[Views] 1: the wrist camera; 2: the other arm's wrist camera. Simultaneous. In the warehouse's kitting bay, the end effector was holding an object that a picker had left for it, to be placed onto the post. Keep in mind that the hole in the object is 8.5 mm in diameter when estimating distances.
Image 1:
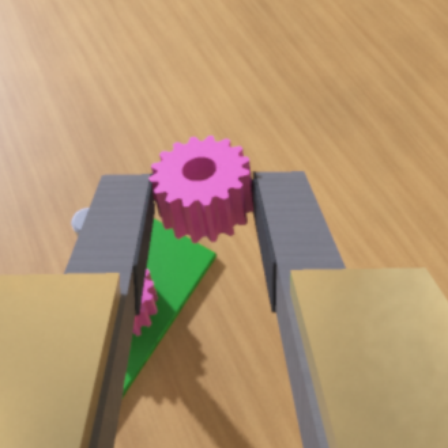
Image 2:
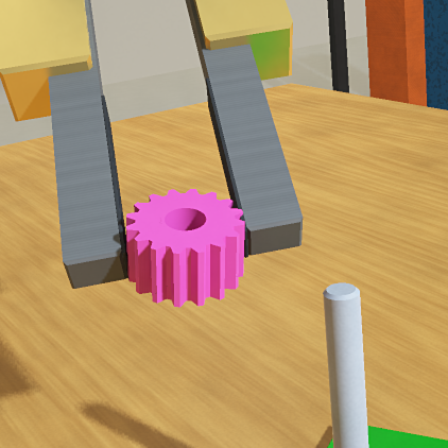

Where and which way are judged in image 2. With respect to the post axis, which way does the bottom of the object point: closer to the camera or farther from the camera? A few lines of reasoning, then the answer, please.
If it were straight, the object would be seen about 67° from end-on
It's seen about 54° from end-on
Its rear end leans 67 - 54 = 13° closer to the camera, so its bottom points farther from the camera
So: farther
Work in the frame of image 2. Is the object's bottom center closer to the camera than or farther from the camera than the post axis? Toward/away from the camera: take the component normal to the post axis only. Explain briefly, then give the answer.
Image 2: bottom at (185, 270), post at (341, 289)
Image 1: bottom at (206, 205), post at (85, 219)
Let g be the gap along the axis, d the offset away from image 2's camera, and s the offset to the right in image 2
s ≈ -32.3 mm
In image 2 it looks 5.1 mm out along the axis: 0.91 g + 0.42 d + 0.04 s = 5.1
In image 1 it looks -9.3 mm out along the axis: 0.52 g - 0.71 d + 0.47 s = -9.3
Solving: g = 8.1 mm, d = -2.3 mm
So: closer
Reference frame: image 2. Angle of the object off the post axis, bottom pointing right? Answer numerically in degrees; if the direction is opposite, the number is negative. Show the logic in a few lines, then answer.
Bottom at (185, 270)
10 mm back along its center line: (185, 230)
If it were straight, that would be at (180, 225)
The difference has a component of 5.1 px right
At about 4.87 px/mm, that's 5.1 / 4.87 = 1.0 mm
Its rear end leans asin(1.0 / 10) = 6° that way, so its bottom points left
So: -6
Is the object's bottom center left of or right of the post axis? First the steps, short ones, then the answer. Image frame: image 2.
Bottom at (185, 270), post at (341, 289)
Gap along the axis ≈ 8.2 mm
Pushed straight on, it lands at (189, 306)
Its miss has a component of 152.2 px left
Scale that way ≈ 4.71 px/mm
Offset = 152.2 / 4.71 = 32.3 mm
So: left
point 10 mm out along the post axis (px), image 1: (77, 200)
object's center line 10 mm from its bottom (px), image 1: (200, 177)
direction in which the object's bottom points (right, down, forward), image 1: [0.14, 0.79, 0.60]
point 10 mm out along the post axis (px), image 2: (338, 245)
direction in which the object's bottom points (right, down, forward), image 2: [-0.02, 0.89, 0.45]
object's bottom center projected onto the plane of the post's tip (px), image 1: (208, 221)
